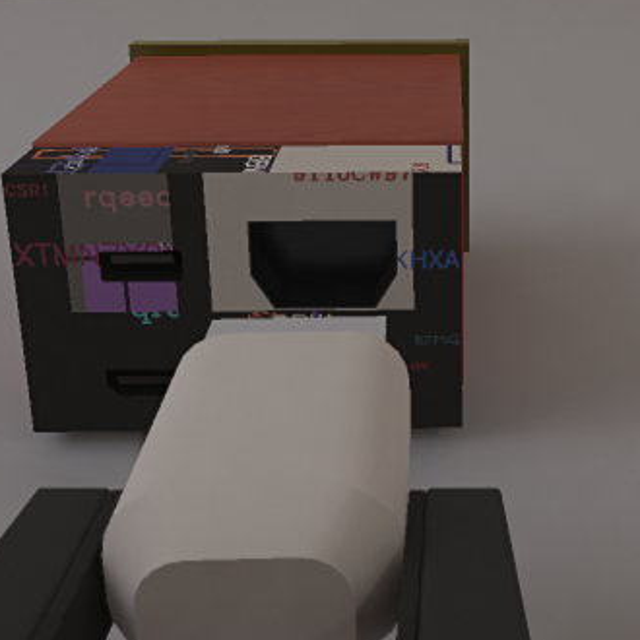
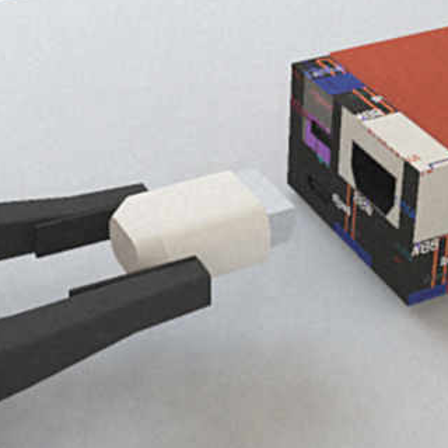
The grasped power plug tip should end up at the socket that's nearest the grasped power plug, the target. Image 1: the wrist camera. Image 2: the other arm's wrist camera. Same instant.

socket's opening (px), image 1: (323, 265)
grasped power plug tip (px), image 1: (302, 365)
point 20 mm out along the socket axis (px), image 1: (307, 325)
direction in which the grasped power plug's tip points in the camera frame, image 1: [-0.04, -0.27, 0.96]
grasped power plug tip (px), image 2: (274, 207)
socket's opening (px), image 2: (372, 180)
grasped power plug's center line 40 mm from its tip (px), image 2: (140, 245)
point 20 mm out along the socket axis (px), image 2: (311, 197)
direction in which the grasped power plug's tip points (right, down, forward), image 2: [0.90, -0.18, 0.40]
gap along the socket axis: 32.0 mm
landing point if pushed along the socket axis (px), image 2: (374, 180)
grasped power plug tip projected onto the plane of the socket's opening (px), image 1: (329, 261)
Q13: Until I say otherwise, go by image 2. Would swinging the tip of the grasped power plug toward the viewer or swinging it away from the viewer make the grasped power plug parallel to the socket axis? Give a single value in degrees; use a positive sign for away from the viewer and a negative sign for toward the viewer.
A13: -1
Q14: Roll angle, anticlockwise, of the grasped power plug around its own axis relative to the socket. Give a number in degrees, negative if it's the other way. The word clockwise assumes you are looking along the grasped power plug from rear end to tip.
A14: 0
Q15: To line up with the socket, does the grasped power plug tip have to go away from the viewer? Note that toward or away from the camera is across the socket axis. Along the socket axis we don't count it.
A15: yes
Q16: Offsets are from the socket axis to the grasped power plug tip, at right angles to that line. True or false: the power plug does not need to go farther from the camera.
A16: False
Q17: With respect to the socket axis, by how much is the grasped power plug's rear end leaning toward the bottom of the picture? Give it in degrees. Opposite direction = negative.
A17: 0
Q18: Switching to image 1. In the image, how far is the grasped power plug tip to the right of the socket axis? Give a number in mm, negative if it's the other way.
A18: 0.7
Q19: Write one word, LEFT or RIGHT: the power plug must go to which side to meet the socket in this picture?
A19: LEFT
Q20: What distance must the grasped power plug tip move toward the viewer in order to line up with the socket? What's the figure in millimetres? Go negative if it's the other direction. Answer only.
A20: -0.8
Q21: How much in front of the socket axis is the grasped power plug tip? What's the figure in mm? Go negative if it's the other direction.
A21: 0.8
